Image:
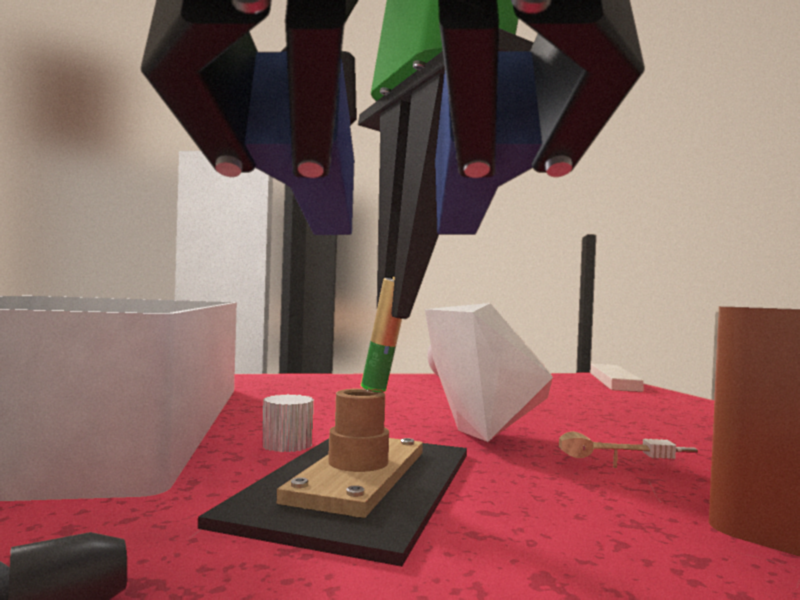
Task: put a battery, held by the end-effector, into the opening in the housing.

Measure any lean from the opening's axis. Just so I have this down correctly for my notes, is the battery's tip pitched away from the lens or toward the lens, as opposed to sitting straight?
Away
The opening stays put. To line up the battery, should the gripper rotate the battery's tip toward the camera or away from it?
Rotate the tip 6° toward the camera.
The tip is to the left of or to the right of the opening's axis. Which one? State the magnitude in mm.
Right, 5 mm
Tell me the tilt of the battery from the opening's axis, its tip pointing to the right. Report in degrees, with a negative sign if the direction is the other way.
-10
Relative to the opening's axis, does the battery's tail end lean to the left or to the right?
Right
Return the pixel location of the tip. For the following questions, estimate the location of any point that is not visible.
(373, 388)
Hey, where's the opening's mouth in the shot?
(360, 392)
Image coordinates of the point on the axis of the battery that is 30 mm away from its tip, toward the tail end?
(389, 315)
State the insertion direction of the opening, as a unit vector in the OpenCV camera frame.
[-0.04, 1.00, 0.02]
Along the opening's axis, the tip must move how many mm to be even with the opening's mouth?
1 mm
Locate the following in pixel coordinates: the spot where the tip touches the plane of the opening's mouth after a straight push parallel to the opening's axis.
(373, 391)
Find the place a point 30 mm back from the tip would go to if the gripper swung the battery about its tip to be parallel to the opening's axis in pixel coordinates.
(375, 313)
